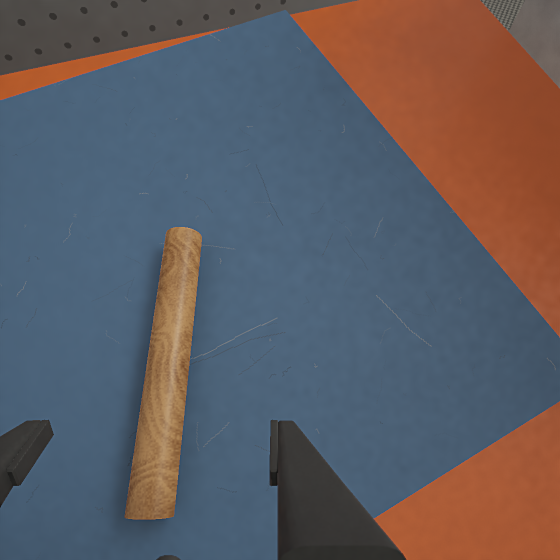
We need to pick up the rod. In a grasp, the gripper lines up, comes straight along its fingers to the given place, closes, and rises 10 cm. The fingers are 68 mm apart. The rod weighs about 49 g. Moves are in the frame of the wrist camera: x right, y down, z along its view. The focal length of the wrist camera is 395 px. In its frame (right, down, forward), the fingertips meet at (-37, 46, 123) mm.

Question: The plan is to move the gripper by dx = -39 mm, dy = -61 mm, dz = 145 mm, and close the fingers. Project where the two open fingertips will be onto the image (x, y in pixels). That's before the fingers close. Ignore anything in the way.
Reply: (118, 257) and (218, 257)

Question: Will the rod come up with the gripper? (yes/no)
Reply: yes

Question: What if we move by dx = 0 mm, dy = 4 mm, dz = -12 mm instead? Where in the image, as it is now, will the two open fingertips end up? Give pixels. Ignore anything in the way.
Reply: (27, 456) and (269, 456)

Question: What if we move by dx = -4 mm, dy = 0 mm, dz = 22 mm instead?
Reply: (76, 404) and (262, 404)

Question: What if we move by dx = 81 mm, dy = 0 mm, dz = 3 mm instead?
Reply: (311, 422) and (524, 423)
